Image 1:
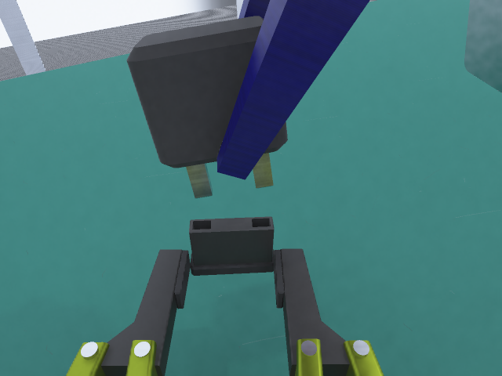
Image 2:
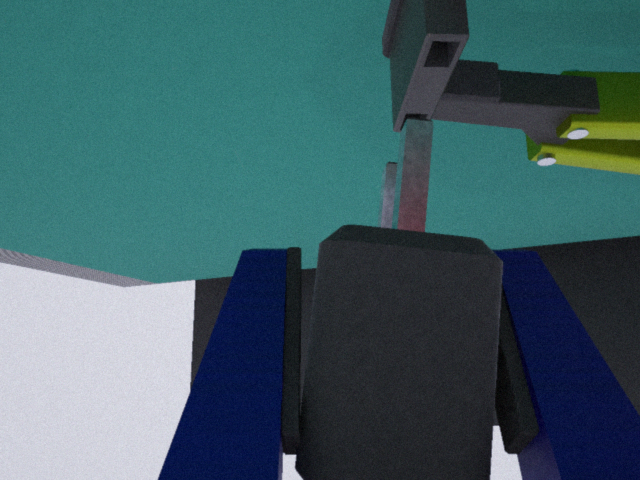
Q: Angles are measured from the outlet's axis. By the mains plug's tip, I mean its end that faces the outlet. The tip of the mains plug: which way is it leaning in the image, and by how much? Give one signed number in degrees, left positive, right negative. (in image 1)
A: -8°

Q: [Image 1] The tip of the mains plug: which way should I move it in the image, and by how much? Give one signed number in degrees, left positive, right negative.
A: 8°

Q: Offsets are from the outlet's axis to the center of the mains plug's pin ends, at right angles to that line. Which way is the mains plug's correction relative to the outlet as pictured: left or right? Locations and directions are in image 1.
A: Left

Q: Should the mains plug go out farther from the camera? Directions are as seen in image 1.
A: No

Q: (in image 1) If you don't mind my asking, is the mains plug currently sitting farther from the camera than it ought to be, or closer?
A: farther

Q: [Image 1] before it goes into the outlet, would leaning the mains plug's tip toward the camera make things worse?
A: yes

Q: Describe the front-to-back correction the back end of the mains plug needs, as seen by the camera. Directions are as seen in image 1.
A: Leaning toward the camera
